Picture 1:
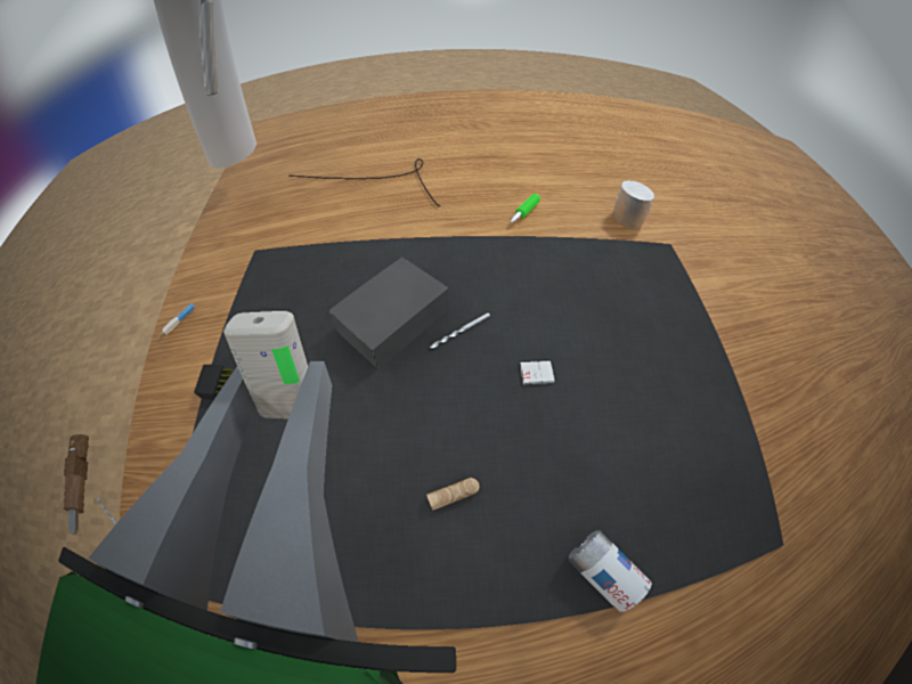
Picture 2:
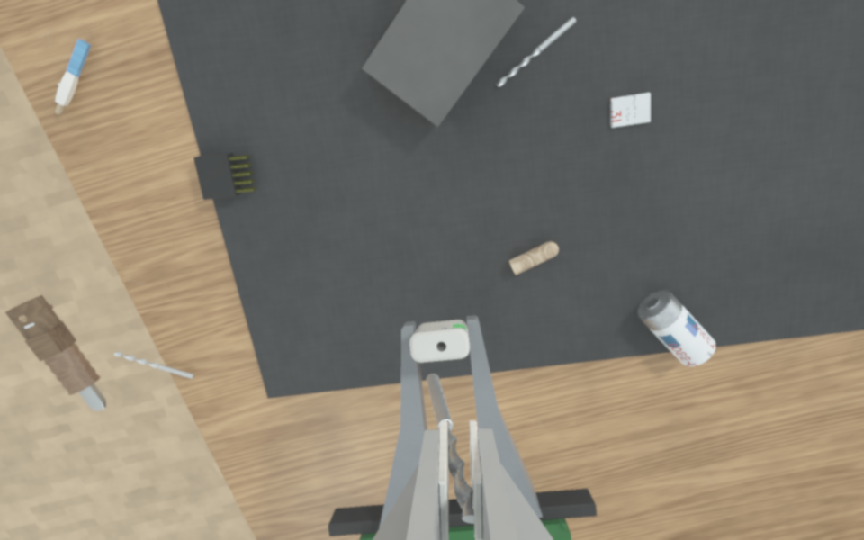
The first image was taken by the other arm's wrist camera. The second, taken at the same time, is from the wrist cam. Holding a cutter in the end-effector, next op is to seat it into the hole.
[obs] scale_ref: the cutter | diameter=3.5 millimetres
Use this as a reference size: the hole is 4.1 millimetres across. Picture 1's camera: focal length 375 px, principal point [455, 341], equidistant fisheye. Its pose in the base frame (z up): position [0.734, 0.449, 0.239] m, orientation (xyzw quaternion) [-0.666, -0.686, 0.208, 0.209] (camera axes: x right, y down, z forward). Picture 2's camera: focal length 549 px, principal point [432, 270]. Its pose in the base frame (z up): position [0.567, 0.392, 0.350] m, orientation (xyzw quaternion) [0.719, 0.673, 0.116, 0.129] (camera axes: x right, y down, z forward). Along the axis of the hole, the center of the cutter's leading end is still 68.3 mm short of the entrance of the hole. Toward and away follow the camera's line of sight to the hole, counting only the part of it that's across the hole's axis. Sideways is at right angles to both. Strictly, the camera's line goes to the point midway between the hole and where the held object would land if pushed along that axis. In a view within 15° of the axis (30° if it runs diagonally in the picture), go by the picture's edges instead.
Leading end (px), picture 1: [212, 94]
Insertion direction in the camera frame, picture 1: [0.01, 0.81, 0.59]
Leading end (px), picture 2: [432, 378]
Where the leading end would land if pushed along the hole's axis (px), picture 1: [260, 317]

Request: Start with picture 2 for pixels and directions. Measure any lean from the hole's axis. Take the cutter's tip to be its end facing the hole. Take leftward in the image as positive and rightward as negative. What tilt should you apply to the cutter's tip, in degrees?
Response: -10°

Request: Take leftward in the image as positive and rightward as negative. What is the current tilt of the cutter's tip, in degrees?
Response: 10°
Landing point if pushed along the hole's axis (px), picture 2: [441, 343]

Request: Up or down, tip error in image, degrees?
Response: Up 14°

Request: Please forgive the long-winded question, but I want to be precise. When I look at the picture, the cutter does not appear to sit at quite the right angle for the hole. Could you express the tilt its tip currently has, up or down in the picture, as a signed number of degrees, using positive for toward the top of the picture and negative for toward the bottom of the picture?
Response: +14°

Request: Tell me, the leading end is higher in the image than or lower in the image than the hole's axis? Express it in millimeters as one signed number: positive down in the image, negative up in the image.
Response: -1.3

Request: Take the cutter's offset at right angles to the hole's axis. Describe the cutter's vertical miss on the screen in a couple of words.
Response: Too far up
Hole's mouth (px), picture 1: [258, 320]
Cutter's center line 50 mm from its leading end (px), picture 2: [465, 495]
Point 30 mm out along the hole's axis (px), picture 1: [232, 229]
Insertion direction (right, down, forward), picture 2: [0.05, -0.01, 1.00]
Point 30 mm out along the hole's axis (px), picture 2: [438, 359]
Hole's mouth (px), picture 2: [441, 346]
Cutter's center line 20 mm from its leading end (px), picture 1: [206, 21]
